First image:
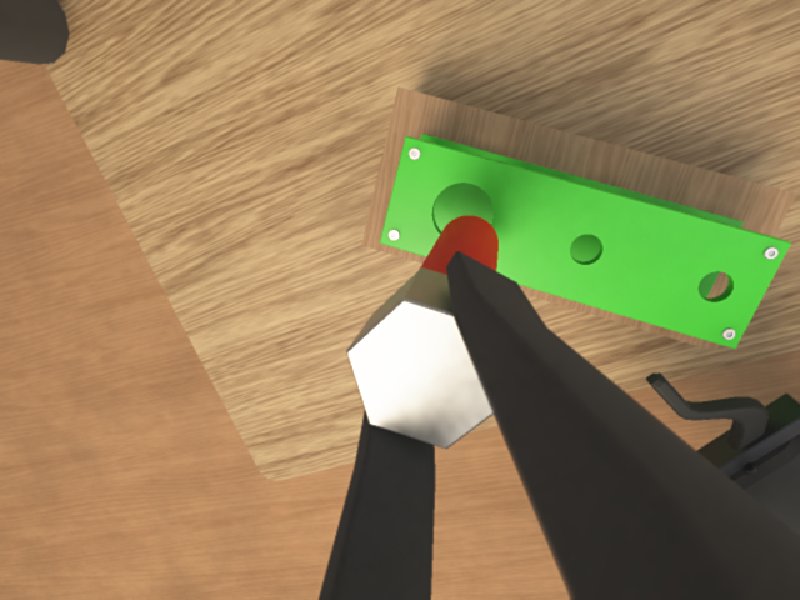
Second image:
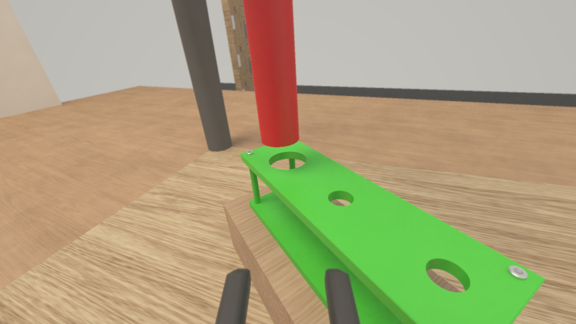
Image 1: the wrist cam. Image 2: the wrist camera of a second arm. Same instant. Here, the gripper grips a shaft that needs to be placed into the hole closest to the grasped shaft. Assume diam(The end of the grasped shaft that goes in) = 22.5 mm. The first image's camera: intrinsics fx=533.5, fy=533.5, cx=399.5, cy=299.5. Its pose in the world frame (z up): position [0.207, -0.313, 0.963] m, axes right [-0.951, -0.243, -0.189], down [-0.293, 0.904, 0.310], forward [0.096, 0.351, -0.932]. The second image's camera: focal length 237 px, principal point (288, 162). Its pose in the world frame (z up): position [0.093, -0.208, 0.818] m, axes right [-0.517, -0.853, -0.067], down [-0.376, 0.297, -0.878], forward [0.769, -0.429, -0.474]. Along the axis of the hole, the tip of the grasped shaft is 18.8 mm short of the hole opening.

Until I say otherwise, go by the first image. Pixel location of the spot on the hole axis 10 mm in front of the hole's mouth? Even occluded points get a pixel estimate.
(460, 218)
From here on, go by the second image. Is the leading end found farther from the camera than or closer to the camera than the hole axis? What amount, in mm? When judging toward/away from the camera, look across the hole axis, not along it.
closer, 8.7 mm
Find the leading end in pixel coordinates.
(280, 139)
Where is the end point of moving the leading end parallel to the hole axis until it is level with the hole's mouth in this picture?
(282, 166)
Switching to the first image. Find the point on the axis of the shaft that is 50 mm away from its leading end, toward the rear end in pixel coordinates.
(456, 282)
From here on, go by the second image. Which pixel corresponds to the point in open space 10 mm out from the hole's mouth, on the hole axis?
(286, 146)
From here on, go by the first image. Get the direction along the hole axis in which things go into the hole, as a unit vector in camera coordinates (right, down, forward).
[0.19, -0.31, 0.93]
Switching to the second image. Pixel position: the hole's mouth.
(287, 160)
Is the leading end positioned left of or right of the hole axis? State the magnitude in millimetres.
left, 3.5 mm
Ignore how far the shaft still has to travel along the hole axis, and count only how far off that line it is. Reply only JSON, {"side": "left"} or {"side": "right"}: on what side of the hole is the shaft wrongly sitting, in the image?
{"side": "left"}
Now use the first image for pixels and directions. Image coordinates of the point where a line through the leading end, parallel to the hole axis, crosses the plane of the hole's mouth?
(471, 235)
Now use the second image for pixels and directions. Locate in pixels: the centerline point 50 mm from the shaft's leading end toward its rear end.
(271, 45)
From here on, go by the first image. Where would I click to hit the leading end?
(468, 245)
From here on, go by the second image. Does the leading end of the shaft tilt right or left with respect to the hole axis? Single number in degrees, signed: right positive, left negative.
0.0
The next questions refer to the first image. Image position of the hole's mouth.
(462, 214)
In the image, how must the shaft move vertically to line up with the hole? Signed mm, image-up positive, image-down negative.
+8.5 mm
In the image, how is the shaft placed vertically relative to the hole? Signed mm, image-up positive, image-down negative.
-8.5 mm
